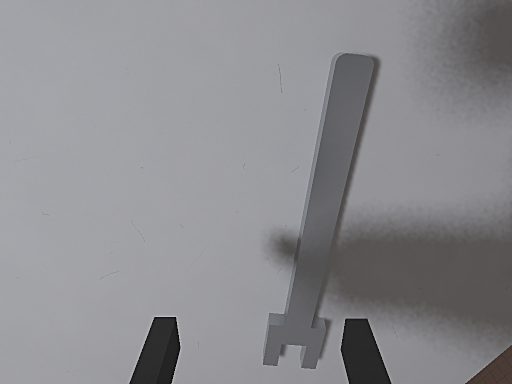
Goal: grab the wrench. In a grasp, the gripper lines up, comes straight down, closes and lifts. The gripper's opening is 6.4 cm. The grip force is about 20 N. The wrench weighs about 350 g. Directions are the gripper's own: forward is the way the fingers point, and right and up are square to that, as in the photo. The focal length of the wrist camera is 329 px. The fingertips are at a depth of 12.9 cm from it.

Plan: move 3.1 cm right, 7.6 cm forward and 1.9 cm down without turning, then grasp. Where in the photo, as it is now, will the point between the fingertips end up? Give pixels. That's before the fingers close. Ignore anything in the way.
(309, 255)

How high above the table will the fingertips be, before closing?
0.5 cm

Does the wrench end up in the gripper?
Yes

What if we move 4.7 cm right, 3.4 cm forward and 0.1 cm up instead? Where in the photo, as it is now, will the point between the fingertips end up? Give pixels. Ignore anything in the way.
(359, 274)

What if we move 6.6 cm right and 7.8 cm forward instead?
(370, 227)

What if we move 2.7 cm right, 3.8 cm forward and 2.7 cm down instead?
(311, 311)

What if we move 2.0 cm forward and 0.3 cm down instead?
(260, 301)

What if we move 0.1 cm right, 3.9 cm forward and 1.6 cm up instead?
(262, 241)

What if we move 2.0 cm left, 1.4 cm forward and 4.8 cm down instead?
(220, 378)

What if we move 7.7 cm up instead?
(261, 141)
